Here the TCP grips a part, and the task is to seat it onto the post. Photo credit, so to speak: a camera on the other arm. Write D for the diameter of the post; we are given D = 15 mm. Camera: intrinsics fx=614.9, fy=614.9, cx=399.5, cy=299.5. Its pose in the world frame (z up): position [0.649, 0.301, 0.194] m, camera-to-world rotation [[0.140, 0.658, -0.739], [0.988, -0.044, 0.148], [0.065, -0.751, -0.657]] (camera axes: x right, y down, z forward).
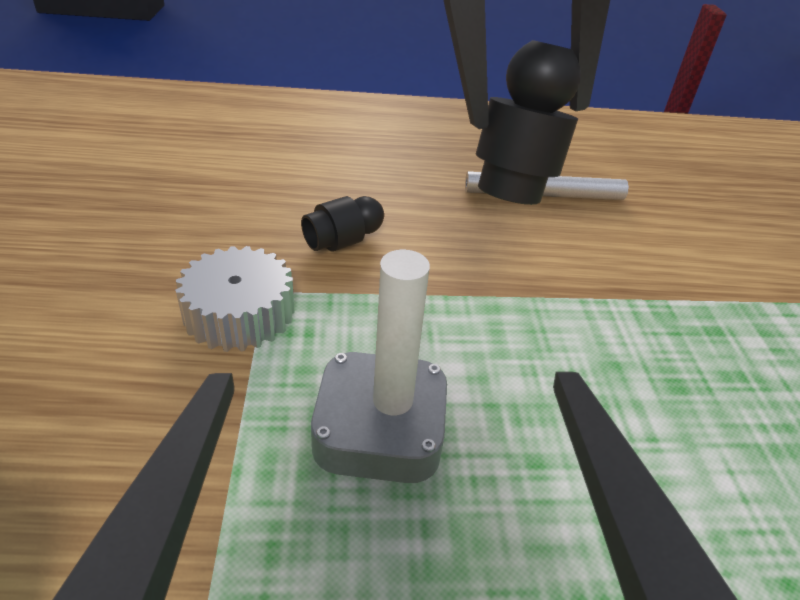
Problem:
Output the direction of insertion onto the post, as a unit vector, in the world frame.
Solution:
[0.00, 0.00, -1.00]
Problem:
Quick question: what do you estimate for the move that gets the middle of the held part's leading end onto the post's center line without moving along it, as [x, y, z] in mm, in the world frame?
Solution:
[5.7, -30.5, 0.0]
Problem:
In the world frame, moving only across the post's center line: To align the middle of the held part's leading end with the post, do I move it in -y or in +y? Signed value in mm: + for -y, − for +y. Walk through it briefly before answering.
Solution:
Move right ≈ -27.5 mm, along [0.29, 0.96, 0.00]
Move away from the camera ≈ -14.3 mm, along [-0.96, 0.29, 0.00]
y: -27.5 × 0.96 + -14.3 × 0.29 = -30.5 mm
=> +30.5
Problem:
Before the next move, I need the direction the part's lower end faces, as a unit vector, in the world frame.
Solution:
[0.26, -0.18, -0.95]
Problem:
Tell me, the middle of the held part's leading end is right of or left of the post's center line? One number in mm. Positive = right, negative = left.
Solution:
+27.5
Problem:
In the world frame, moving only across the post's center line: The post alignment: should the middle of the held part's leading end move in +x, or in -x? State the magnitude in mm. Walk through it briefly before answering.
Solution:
Move right ≈ -27.5 mm, along [0.29, 0.96, 0.00]
Move away from the camera ≈ -14.3 mm, along [-0.96, 0.29, 0.00]
x: -27.5 × 0.29 + -14.3 × -0.96 = 5.8 mm
=> 5.8 mm +x
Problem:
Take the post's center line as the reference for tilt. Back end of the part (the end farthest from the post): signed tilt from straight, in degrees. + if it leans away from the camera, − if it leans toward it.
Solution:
17°
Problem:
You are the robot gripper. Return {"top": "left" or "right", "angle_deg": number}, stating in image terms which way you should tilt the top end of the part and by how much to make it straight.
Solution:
{"top": "left", "angle_deg": 6}
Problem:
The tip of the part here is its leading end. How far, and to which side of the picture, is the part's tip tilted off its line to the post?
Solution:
6° to the left
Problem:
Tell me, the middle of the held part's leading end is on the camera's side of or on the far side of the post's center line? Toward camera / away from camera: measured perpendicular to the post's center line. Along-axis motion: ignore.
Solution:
far side
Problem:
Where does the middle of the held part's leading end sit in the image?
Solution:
x=508, y=194
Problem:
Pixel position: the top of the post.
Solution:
x=405, y=264
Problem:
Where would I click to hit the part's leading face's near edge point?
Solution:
x=511, y=202
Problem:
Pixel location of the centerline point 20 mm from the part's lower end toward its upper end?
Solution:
x=528, y=126
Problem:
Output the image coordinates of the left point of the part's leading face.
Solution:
x=477, y=186
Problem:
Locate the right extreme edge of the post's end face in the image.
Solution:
x=429, y=267
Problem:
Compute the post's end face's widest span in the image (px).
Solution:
49
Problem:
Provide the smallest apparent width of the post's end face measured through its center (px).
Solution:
30
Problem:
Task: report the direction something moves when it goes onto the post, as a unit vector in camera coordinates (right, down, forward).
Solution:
[-0.07, 0.75, 0.66]
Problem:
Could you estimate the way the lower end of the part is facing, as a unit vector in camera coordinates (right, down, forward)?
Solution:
[-0.21, 0.89, 0.41]
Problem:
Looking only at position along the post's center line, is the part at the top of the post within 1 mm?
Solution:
no
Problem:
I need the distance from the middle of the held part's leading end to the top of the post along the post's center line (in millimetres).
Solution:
20.5
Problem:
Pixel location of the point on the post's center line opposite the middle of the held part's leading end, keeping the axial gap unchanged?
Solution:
x=410, y=206
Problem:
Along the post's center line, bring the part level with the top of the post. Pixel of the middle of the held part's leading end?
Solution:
x=497, y=249
